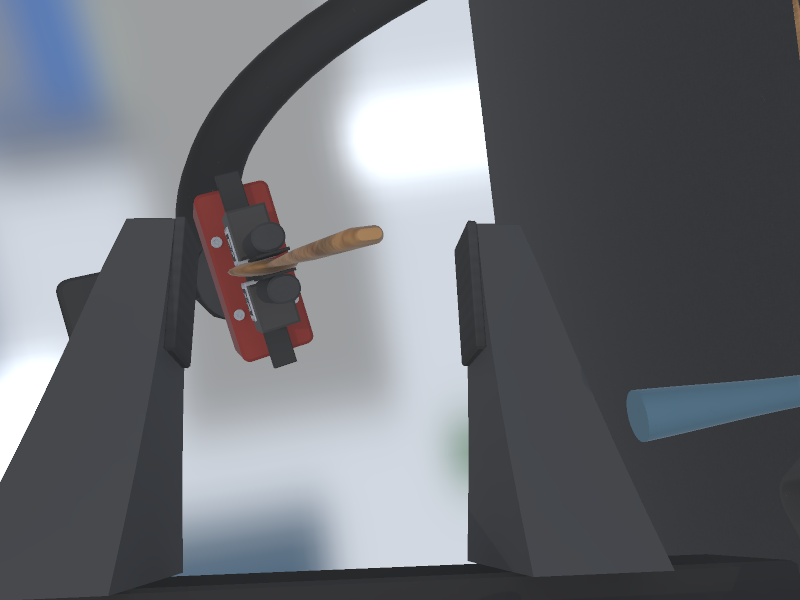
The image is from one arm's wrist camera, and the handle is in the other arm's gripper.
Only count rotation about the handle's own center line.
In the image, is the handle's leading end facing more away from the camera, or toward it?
Toward

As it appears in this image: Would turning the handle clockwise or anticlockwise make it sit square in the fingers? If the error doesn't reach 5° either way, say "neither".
Anticlockwise

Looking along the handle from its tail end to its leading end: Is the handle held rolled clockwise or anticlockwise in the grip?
Anticlockwise
